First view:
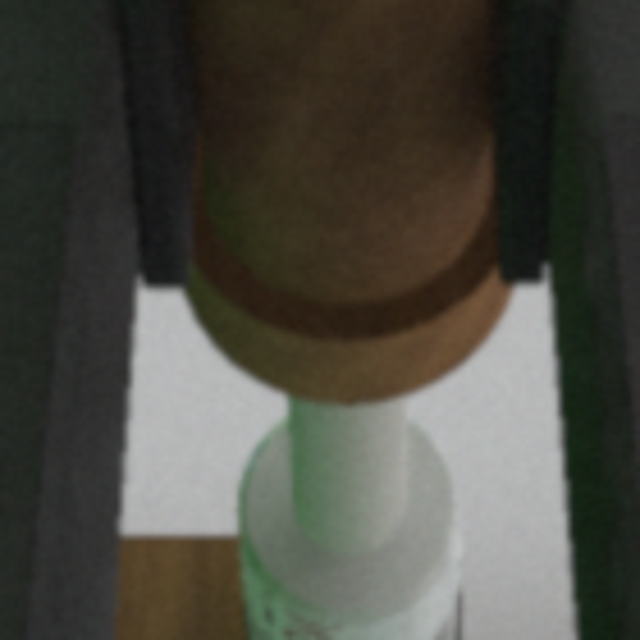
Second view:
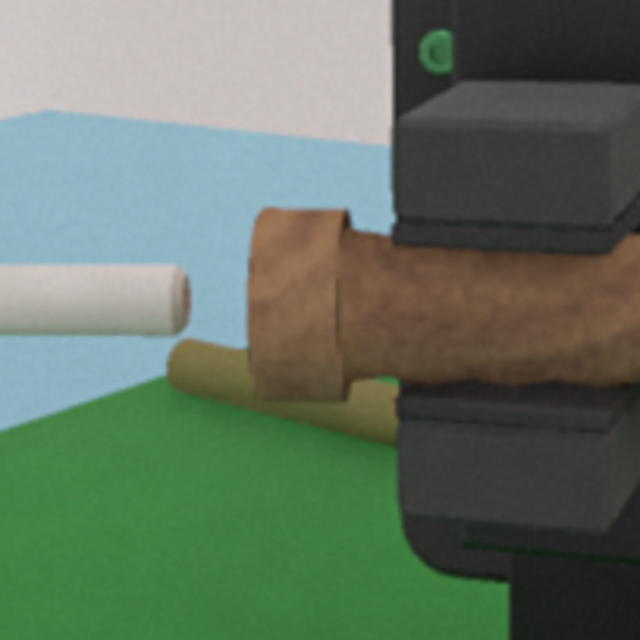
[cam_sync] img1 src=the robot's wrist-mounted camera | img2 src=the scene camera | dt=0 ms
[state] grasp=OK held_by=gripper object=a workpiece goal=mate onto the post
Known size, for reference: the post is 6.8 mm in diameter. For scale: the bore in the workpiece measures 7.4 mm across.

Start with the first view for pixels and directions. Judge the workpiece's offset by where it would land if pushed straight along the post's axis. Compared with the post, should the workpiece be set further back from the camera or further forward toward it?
Further forward
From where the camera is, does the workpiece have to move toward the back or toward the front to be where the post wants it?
front
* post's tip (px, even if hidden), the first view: (346, 335)
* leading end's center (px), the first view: (348, 237)
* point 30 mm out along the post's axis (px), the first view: (339, 61)
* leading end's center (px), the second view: (260, 304)
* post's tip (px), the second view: (186, 301)
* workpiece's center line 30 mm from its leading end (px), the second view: (583, 307)
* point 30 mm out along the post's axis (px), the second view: (502, 302)
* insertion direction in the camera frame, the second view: [-0.99, 0.00, 0.16]
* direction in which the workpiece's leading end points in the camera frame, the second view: [-0.99, 0.00, 0.16]
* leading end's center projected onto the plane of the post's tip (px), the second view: (182, 304)
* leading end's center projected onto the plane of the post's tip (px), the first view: (349, 298)
